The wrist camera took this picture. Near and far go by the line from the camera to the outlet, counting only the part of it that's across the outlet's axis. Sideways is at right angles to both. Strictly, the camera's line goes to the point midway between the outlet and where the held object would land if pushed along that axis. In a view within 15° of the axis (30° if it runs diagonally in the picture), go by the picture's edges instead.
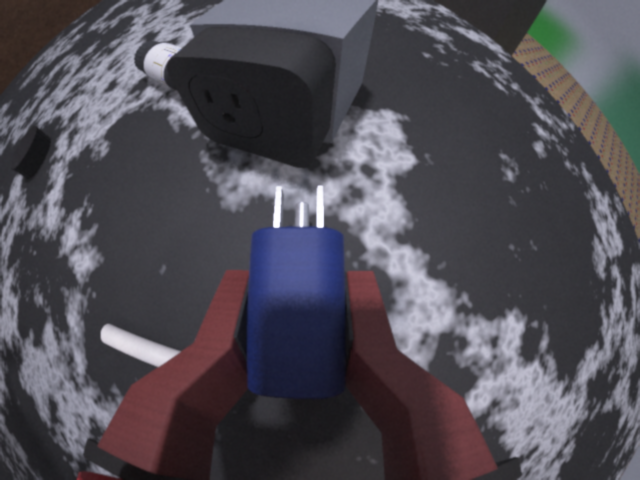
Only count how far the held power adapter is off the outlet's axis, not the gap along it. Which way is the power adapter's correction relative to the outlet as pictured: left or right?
Left
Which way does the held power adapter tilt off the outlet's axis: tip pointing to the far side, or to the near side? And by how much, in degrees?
11° to the far side
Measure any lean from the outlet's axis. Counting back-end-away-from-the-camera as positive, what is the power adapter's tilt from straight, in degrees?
-11 degrees
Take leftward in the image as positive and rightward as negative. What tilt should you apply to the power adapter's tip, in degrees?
-19°
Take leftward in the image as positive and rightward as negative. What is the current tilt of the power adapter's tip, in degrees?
19°
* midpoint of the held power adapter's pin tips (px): [301, 196]
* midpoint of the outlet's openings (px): [225, 108]
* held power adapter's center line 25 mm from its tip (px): [299, 270]
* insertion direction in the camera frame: [0.37, -0.89, 0.25]
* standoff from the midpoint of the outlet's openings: 19.0 mm
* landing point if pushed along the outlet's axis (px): [322, 153]
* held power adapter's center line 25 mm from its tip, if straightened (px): [270, 264]
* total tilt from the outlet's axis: 22°
